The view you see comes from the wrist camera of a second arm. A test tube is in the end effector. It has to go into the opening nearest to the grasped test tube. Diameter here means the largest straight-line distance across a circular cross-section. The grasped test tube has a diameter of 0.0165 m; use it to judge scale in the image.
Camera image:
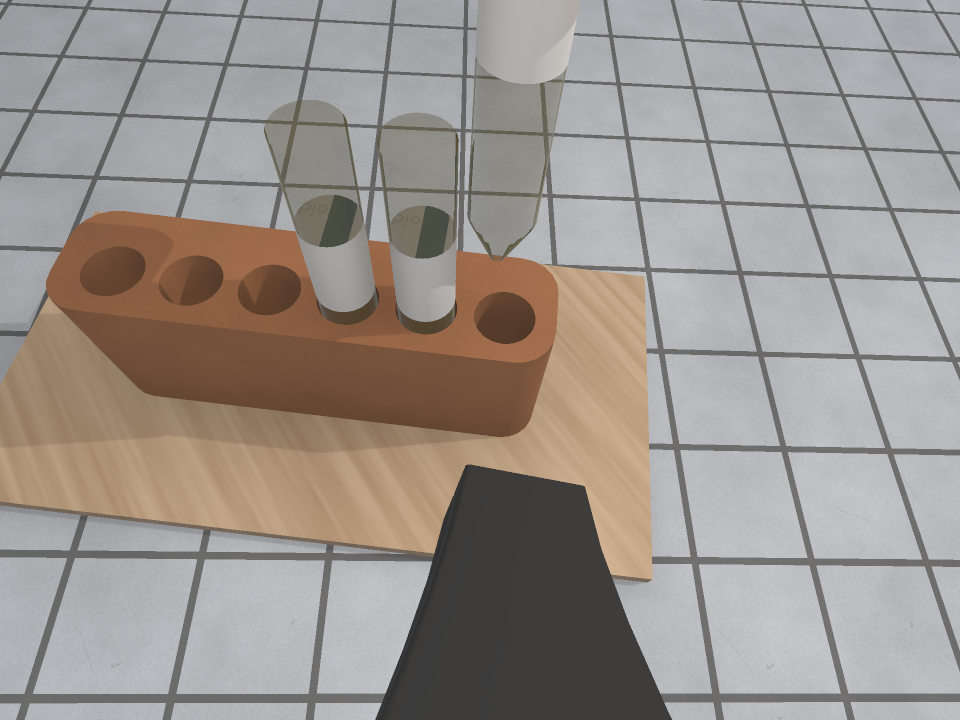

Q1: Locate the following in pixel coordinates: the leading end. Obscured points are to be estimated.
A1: x=497, y=254

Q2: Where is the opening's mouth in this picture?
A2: x=504, y=317

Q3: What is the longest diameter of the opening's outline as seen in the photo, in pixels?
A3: 62

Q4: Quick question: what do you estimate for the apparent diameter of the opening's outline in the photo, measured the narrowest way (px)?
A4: 51

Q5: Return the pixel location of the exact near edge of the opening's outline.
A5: x=501, y=343

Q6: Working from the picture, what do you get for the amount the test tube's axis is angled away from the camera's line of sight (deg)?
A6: 40

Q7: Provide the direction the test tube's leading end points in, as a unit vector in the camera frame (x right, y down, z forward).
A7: [-0.06, 0.49, 0.87]

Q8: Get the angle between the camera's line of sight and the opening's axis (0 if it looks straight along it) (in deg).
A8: 33

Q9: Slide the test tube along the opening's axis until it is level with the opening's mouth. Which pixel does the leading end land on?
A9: x=491, y=309

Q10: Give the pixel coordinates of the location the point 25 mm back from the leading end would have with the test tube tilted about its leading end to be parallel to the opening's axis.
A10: x=505, y=182

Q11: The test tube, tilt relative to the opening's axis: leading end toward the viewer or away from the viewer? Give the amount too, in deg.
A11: 1° toward

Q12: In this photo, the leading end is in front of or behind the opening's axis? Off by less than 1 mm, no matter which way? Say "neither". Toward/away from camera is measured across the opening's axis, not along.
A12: behind

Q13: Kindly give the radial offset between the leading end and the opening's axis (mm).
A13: 5
